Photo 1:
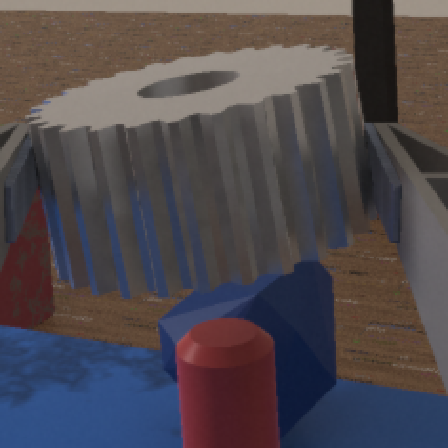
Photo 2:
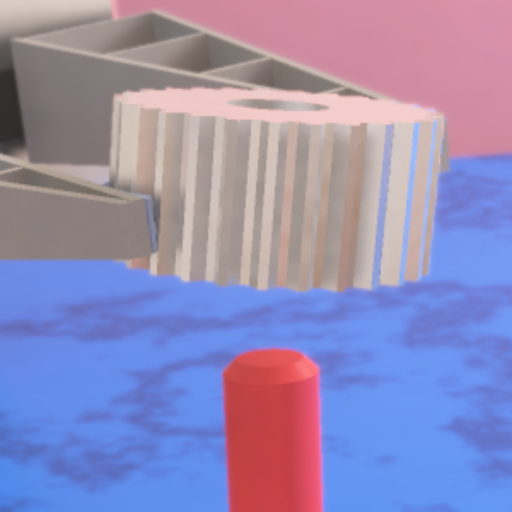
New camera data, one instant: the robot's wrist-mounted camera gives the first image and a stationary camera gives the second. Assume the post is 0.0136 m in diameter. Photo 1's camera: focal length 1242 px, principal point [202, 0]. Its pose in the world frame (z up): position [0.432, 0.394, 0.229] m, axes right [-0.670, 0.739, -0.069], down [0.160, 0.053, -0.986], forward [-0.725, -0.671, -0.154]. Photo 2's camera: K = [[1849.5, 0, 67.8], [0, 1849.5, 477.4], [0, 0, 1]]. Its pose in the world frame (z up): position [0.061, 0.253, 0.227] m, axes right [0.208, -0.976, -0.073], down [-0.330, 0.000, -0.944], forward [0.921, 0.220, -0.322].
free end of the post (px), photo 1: [223, 331]
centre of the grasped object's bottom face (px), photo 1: [216, 233]
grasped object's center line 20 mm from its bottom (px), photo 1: [190, 91]
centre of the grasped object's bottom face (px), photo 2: [266, 259]
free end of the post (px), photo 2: [269, 357]
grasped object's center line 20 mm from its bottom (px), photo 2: [277, 112]
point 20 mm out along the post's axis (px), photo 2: [264, 217]
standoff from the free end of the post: 14.2 mm
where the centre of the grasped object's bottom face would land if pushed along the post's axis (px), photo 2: [269, 357]
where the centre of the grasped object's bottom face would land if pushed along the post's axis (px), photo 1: [223, 331]
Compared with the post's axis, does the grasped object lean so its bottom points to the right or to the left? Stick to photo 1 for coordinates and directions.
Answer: right
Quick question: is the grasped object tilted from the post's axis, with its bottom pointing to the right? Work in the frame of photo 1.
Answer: yes
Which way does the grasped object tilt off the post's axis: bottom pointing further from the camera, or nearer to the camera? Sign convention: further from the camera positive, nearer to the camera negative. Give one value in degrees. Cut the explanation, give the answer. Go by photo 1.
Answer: -2
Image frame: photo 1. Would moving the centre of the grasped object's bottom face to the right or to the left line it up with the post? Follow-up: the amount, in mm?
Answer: 0.0 mm
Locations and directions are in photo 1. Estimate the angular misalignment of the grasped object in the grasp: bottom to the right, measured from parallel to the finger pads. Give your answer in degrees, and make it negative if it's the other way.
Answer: +10
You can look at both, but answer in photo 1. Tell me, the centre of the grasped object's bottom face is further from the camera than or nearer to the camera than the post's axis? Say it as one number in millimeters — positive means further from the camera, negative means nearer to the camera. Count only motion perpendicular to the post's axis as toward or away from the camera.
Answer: +0.1
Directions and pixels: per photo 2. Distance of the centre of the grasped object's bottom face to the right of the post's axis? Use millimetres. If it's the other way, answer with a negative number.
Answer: 0.0
